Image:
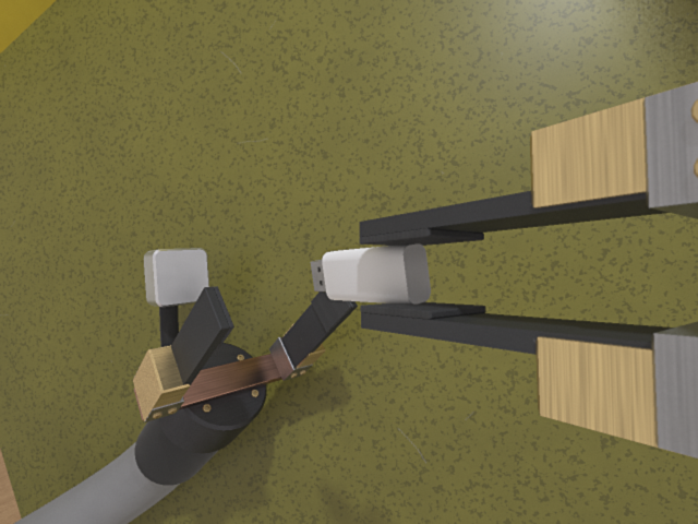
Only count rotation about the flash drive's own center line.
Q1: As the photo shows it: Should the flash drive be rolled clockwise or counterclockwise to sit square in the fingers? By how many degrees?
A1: 9 deg clockwise
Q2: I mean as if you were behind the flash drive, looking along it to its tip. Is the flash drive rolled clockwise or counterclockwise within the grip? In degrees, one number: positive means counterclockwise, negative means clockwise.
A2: 9
